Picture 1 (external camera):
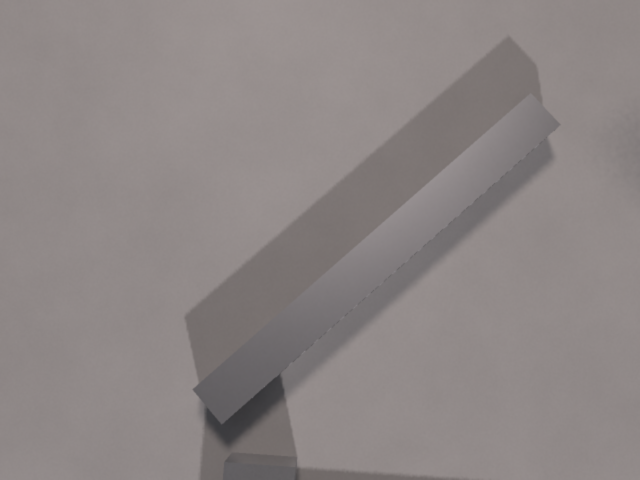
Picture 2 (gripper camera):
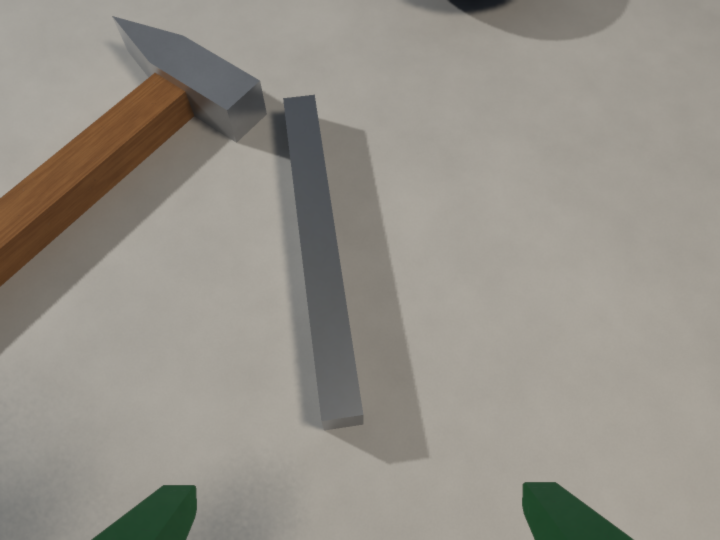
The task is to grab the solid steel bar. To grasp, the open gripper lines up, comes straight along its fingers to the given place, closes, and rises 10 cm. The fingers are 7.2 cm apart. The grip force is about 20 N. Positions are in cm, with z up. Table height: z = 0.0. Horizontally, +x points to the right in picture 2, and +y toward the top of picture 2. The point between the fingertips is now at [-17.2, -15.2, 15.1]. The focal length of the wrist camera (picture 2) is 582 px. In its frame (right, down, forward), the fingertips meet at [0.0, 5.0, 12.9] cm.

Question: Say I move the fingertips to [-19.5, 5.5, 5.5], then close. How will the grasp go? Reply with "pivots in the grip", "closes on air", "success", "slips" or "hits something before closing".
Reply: closes on air

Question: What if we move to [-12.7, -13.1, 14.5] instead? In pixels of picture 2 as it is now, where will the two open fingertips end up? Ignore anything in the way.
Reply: [392, 410] and [682, 407]

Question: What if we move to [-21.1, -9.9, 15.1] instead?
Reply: [71, 280] and [345, 278]
